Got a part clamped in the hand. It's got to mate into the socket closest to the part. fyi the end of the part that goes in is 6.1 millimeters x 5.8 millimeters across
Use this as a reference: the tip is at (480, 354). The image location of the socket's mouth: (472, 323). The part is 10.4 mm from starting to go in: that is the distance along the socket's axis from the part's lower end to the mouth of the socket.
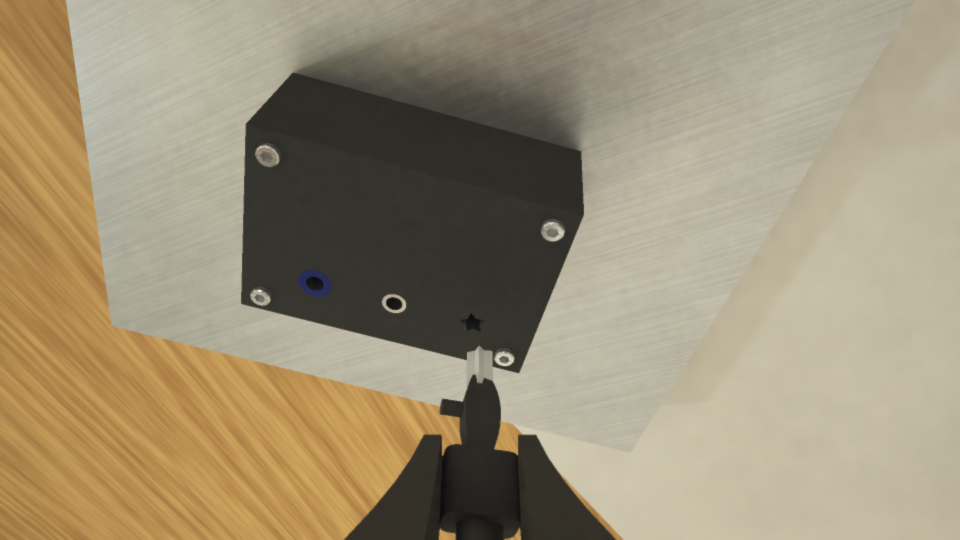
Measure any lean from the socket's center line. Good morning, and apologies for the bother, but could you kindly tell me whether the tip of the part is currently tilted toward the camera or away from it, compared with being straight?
Toward
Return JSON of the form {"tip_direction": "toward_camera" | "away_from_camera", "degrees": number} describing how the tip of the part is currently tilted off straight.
{"tip_direction": "toward_camera", "degrees": 2.8}
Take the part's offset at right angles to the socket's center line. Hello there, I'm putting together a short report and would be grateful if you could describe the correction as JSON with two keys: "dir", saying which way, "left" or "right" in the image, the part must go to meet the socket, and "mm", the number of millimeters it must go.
{"dir": "left", "mm": 3.1}
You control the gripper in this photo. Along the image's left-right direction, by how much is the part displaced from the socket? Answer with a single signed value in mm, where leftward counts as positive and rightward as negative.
-3.1 mm
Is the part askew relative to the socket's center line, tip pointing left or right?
left
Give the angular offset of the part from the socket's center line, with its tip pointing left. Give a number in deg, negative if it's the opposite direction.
6.2
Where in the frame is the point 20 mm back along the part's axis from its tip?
(480, 422)
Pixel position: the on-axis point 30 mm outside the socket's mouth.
(456, 414)
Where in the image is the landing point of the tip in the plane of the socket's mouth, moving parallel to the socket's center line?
(484, 325)
